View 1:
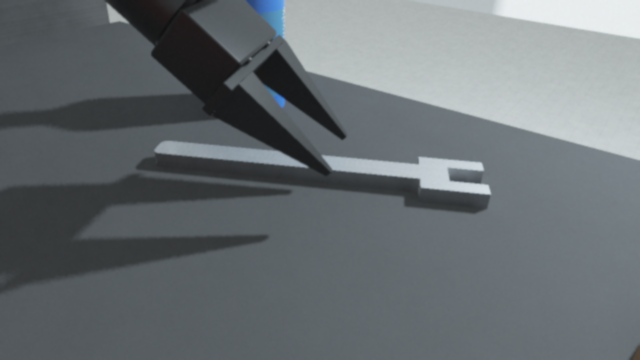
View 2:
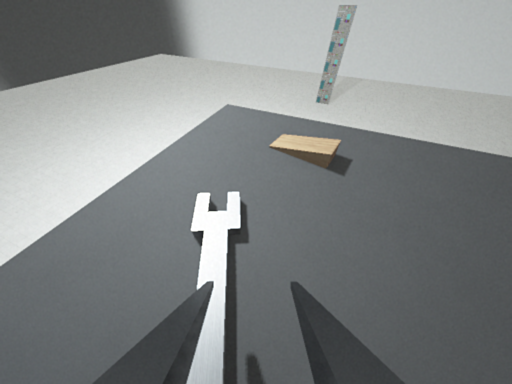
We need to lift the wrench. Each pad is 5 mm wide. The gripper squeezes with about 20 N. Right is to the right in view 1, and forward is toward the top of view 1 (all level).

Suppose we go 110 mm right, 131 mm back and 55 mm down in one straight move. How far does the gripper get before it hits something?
About 106 mm
